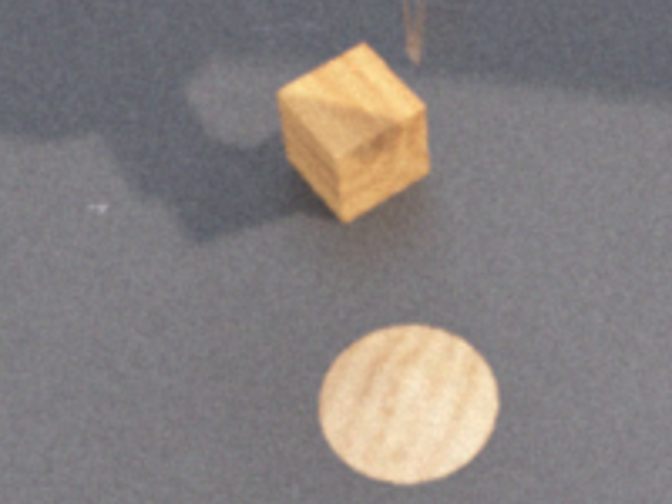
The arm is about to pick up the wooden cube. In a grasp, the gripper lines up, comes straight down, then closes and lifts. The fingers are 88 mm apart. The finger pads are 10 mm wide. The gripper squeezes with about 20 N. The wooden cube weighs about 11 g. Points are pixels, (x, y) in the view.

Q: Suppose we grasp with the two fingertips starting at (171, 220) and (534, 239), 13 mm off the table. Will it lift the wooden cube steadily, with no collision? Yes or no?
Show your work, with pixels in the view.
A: Way in: clear.
Between the pads: nothing. They close 7 mm to the side of it.
Answer: No
